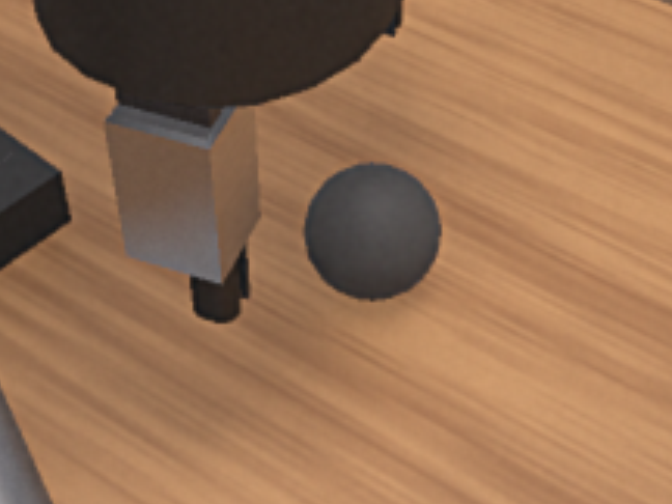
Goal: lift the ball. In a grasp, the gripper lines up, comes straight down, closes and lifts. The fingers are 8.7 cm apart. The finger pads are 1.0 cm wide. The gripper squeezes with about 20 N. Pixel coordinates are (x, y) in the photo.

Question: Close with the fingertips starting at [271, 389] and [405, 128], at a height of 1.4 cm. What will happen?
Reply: It's held firmly, and lifts cleanly.
